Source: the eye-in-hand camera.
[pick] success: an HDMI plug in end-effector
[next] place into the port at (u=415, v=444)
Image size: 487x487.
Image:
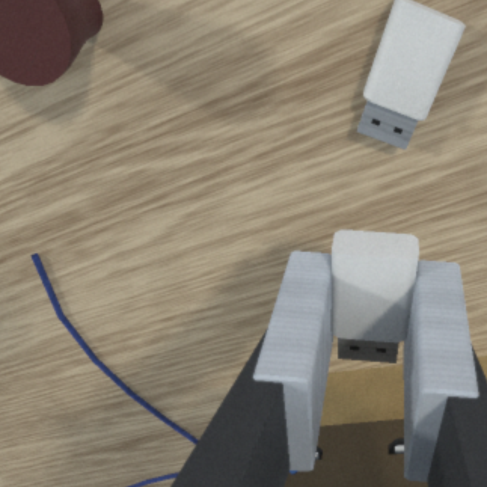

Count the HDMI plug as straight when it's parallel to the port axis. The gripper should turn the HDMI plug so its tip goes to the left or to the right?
So the tip goes to the right.
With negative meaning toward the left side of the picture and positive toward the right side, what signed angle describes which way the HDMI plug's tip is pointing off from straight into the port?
-13°
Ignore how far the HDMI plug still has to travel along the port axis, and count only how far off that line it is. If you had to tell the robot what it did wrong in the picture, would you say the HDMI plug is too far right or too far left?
I'd say it's too far left.
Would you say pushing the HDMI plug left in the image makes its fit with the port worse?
Yes
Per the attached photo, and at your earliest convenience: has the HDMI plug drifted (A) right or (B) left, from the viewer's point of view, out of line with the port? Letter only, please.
B
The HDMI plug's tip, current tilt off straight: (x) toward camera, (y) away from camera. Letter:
y
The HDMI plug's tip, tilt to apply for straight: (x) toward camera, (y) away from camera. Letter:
x
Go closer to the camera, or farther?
Closer.
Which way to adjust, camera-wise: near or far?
Near.
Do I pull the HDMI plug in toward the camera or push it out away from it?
Pull it in toward the camera, 8.3 mm.
